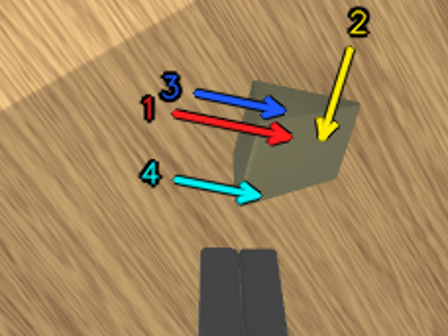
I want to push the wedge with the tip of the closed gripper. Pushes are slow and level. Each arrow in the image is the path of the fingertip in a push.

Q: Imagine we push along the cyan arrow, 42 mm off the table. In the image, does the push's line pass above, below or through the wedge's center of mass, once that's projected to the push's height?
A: Below it

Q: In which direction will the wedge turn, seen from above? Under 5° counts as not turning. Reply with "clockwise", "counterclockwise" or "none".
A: counterclockwise
